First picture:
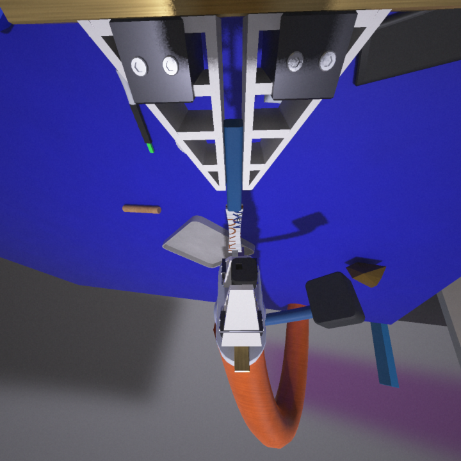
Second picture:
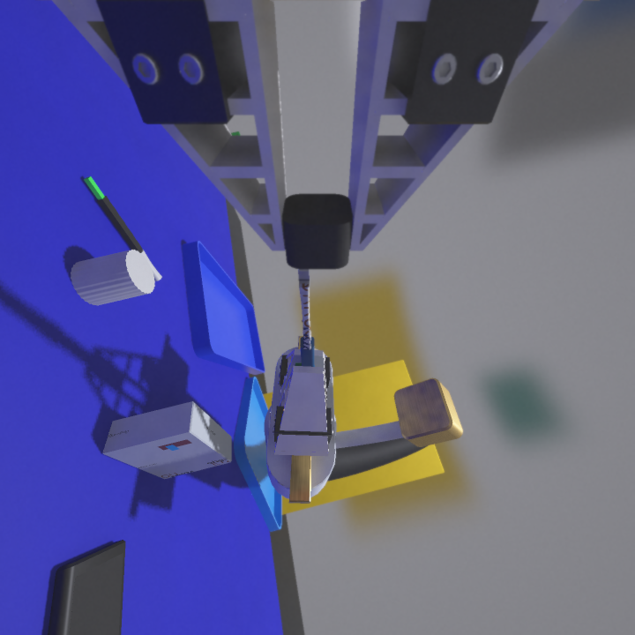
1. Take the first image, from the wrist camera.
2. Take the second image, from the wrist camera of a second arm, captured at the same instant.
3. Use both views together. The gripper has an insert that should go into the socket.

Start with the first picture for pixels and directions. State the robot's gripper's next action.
Move the insert 3.0 mm right and 3.1 mm closer to the camera. Then slide it straight in.
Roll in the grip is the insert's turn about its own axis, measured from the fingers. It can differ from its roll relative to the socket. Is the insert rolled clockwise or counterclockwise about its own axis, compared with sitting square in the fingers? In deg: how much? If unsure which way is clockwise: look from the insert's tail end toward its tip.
Can't tell exactly from this view: somewhere between 29.0° clockwise and 5.0° counterclockwise. I'd look again from closer, or from another side.
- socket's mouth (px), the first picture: (238, 266)
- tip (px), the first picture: (235, 254)
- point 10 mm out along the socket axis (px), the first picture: (239, 259)
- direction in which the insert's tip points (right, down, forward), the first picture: [0.02, 0.63, 0.78]
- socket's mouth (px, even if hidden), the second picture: (311, 246)
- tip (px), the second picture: (303, 267)
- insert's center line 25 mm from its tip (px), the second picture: (305, 311)
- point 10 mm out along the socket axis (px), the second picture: (311, 268)
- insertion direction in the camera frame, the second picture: [0.00, -0.67, -0.74]
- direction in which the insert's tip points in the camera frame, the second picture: [0.00, -0.67, -0.74]
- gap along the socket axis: 11.9 mm
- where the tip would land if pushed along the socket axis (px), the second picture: (302, 241)
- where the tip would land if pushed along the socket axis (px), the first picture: (235, 262)
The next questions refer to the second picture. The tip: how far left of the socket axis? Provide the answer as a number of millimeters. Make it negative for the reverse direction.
3.0
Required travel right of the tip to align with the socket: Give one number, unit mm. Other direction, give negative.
3.0
